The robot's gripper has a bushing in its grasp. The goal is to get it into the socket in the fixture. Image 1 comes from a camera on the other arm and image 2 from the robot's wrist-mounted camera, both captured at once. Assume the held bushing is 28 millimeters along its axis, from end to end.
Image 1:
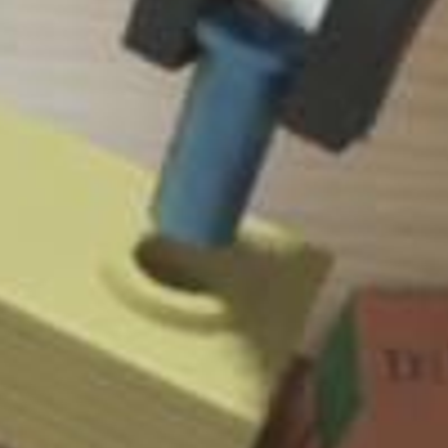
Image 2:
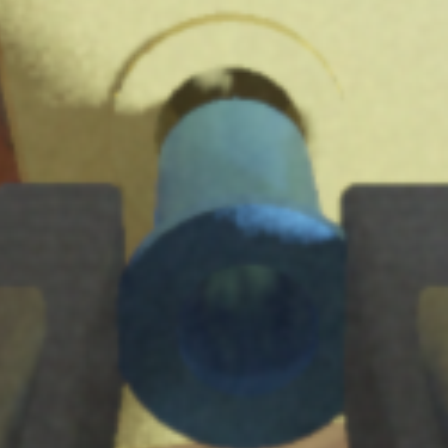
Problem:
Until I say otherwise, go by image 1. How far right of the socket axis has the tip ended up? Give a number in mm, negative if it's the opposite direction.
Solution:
0
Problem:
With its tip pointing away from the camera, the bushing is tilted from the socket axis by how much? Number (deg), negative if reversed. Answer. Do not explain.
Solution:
-1
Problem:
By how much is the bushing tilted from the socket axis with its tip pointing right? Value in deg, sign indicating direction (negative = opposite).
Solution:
1
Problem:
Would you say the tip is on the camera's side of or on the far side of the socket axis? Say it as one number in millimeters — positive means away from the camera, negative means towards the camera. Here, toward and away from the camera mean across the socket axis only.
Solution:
1
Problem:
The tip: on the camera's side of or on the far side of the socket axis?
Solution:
far side
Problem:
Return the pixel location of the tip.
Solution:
(191, 223)
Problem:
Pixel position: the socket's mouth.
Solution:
(176, 266)
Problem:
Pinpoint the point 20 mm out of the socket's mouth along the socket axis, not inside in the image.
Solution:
(225, 139)
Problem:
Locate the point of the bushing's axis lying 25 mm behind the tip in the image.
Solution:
(251, 53)
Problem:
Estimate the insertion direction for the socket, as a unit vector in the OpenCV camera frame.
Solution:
[-0.29, 0.85, 0.45]
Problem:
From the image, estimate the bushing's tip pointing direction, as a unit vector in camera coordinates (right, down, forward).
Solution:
[-0.27, 0.86, 0.43]
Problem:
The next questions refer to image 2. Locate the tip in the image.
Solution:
(234, 173)
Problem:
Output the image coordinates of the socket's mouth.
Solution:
(229, 138)
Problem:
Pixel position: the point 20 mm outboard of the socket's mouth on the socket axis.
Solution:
(229, 225)
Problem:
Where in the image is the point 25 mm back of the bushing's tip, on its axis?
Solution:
(246, 308)
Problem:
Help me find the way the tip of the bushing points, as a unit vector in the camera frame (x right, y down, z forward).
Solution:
[-0.03, -0.29, 0.96]
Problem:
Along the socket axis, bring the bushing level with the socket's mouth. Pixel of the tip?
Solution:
(234, 147)
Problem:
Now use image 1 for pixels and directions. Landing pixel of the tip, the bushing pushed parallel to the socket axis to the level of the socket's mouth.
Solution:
(176, 262)
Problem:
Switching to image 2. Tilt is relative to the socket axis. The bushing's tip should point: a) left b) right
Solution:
b
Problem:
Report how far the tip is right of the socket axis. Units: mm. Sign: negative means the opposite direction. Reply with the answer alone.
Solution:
0
